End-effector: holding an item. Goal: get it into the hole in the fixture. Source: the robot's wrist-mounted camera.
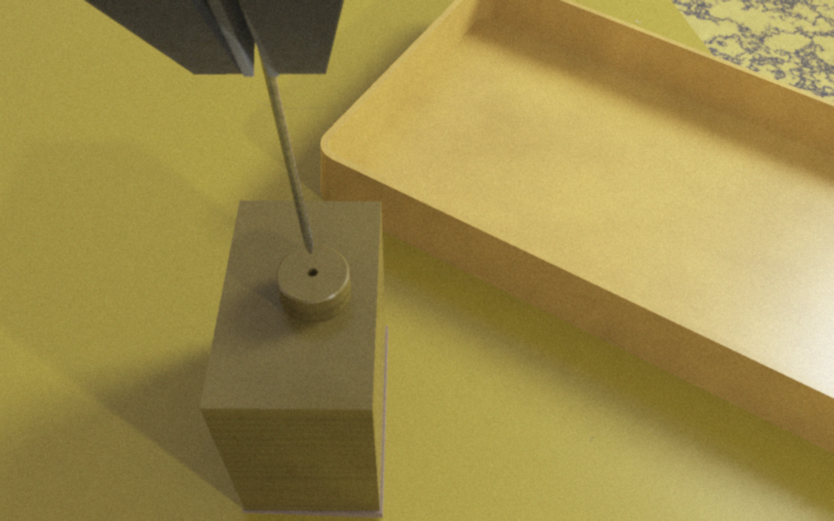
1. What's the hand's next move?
Tilt the item's back end 3° right, pivoting on its tip. Shift the item 1.6 mm closer to the camera. Then slide it straight in.

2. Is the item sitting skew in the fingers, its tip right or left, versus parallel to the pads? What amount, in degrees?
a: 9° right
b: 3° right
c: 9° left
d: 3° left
b
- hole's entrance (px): (312, 272)
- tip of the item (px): (311, 253)
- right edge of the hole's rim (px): (317, 271)
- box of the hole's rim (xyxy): [307, 268, 317, 276]
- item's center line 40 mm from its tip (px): (276, 105)
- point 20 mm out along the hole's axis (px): (302, 209)
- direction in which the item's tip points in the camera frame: [0.04, 0.63, 0.78]
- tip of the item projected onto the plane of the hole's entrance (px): (312, 266)
